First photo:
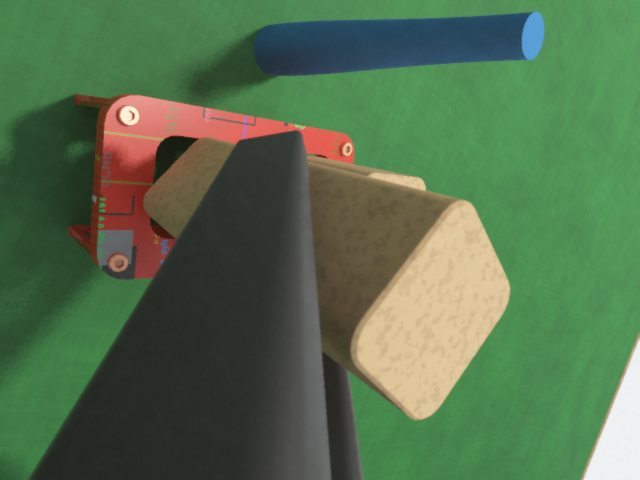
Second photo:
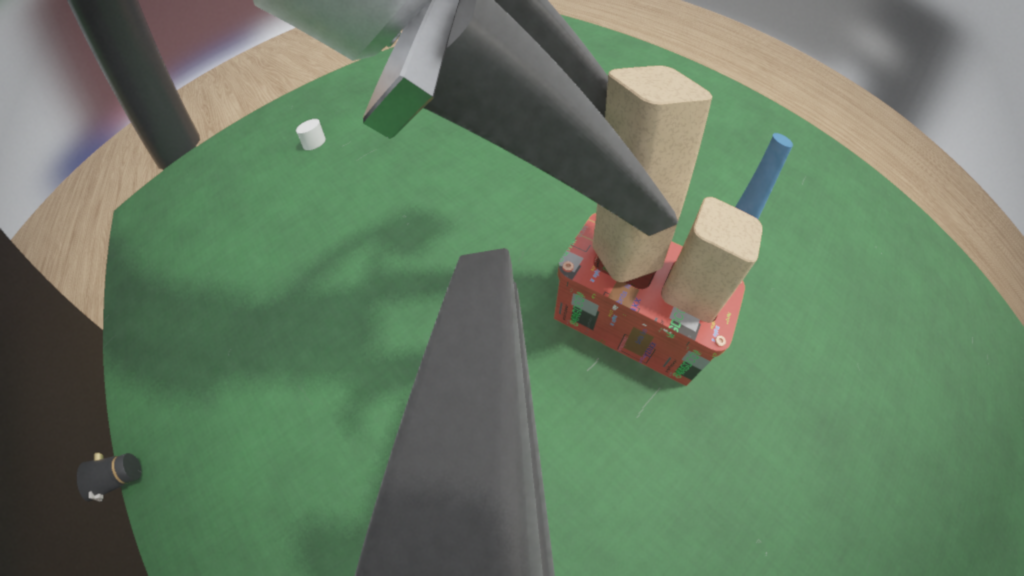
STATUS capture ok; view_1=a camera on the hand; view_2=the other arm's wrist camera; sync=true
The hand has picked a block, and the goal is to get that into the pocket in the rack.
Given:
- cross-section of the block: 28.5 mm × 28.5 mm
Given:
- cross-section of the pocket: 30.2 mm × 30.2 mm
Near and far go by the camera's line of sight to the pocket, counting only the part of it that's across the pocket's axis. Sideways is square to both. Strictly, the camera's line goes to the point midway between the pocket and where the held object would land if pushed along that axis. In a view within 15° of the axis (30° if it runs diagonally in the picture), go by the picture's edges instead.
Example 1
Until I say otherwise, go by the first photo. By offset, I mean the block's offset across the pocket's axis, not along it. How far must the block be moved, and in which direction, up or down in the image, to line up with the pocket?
2.2 mm up

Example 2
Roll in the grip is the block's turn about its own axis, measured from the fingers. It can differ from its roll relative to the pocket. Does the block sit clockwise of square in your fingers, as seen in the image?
No

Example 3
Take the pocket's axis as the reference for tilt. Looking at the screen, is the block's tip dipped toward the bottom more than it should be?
No

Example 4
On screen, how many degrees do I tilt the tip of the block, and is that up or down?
2°, down

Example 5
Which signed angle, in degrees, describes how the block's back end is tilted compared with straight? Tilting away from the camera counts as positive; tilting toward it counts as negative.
-3°
